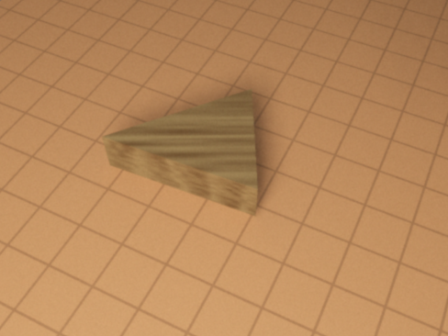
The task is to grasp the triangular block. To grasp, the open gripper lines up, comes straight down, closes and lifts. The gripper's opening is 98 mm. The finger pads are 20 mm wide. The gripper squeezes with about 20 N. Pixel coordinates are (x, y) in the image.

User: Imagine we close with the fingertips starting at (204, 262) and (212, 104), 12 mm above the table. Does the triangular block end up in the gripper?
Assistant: Yes
